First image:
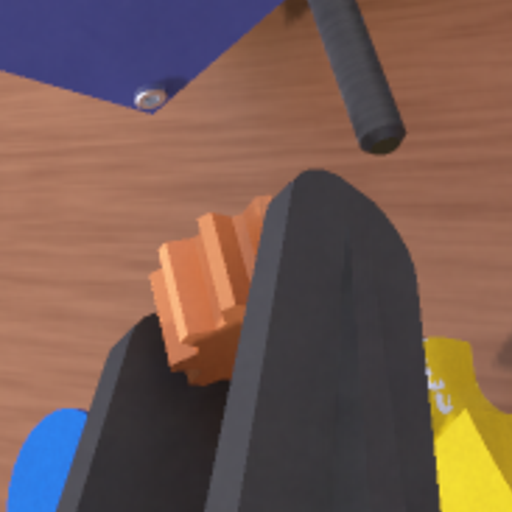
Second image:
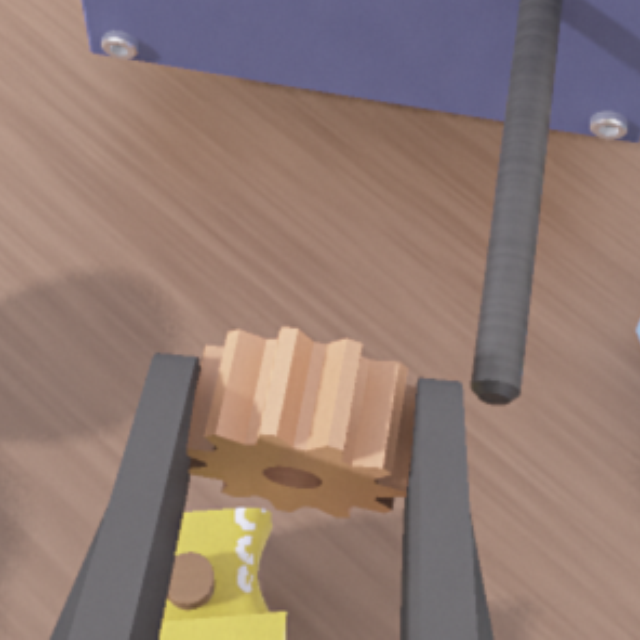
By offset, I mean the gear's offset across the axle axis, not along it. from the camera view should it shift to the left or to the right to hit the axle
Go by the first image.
to the right
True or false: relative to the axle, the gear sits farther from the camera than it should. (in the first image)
True
